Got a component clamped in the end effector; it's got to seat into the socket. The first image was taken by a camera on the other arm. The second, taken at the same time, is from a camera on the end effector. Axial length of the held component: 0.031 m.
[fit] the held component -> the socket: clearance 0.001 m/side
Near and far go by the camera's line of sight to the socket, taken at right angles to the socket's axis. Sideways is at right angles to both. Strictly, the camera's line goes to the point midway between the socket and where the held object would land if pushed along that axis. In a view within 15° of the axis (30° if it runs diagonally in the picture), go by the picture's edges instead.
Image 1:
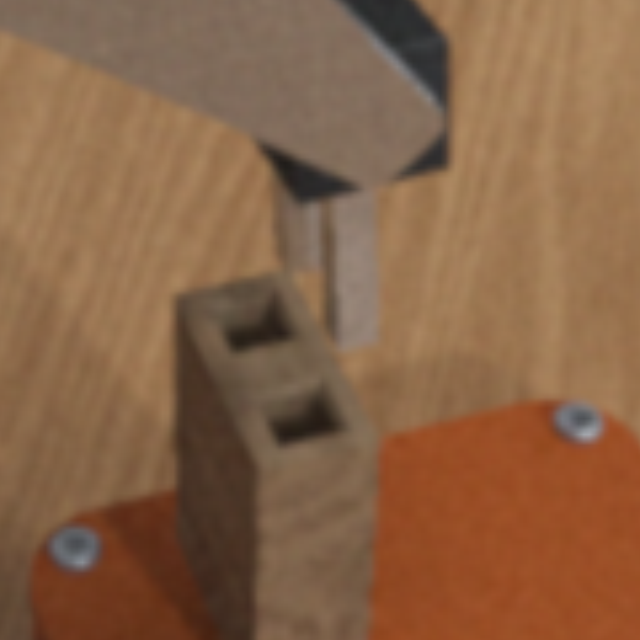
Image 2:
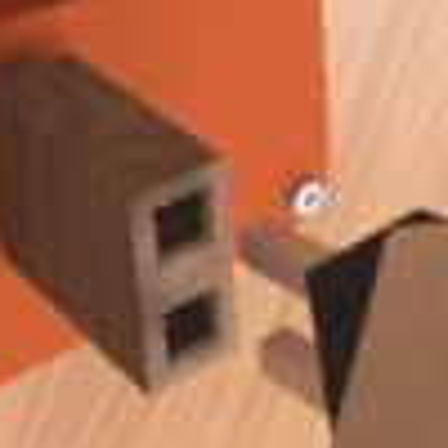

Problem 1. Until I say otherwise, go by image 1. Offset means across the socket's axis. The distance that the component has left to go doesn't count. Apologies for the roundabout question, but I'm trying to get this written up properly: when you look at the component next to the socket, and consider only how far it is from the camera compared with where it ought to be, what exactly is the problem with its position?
It's too far from the camera
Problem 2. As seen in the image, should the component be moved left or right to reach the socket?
Left
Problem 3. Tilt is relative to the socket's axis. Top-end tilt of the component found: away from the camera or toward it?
The top end is tilted 8° away from the camera.
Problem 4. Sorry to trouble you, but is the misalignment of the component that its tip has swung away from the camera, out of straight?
No
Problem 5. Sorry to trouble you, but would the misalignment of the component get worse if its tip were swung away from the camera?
No
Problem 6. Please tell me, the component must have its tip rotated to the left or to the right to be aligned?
To the left.
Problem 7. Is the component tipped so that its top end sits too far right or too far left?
left
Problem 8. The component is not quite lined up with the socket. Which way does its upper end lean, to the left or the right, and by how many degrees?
To the left, 4°
